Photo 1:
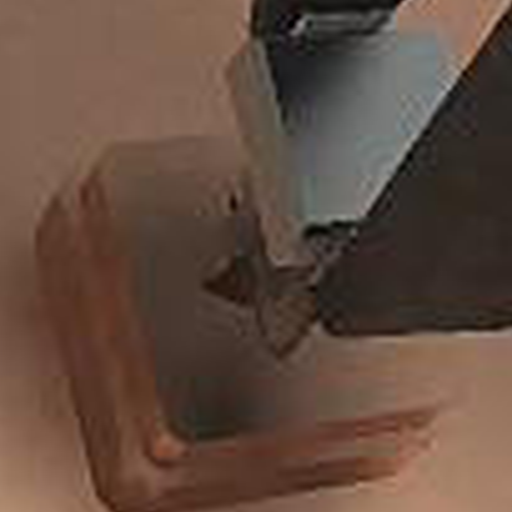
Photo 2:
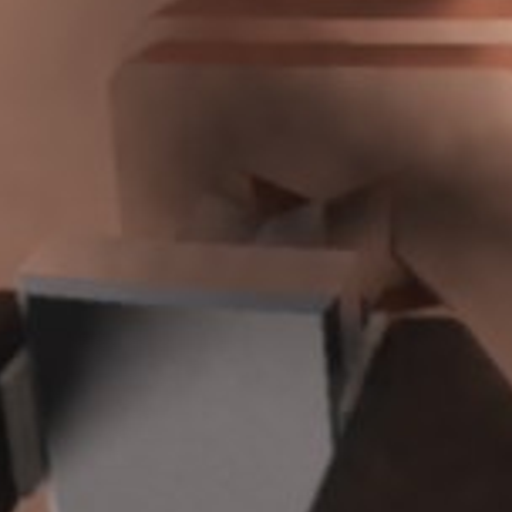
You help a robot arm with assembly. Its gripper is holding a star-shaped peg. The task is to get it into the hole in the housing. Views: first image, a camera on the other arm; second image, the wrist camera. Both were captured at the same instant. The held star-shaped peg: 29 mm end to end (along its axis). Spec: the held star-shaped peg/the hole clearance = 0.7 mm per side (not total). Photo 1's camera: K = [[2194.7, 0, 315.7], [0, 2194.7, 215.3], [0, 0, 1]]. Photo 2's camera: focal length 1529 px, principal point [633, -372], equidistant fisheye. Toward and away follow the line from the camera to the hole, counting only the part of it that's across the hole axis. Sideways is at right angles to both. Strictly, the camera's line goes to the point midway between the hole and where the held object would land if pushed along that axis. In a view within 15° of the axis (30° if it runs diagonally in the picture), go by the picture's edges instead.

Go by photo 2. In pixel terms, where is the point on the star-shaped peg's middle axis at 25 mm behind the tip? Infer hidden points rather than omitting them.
[197, 411]
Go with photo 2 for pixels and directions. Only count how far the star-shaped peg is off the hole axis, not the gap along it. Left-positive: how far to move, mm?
-3.8 mm
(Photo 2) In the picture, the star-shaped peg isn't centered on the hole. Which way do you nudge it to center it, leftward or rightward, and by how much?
Rightward, 3.8 mm
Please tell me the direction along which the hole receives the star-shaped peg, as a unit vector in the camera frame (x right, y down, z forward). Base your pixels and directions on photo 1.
[-0.35, 0.41, 0.84]
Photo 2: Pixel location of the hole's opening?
[325, 273]
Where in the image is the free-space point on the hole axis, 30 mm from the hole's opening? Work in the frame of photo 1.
[390, 150]
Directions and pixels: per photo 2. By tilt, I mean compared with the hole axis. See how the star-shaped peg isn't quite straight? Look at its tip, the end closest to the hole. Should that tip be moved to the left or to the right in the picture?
Right
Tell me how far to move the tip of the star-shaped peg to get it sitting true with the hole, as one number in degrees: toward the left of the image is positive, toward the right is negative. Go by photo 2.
-2°
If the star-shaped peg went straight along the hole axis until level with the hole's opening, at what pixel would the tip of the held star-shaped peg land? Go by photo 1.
[277, 235]
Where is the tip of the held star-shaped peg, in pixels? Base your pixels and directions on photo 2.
[271, 270]
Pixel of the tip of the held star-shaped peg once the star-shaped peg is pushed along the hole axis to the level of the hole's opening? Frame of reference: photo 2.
[272, 268]
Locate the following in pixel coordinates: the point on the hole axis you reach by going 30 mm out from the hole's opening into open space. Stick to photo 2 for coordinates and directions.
[230, 445]
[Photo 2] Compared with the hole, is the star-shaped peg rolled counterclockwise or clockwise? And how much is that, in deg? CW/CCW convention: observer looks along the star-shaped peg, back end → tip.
clockwise, 1°
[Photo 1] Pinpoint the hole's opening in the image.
[285, 272]
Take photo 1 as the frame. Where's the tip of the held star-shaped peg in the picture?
[278, 233]
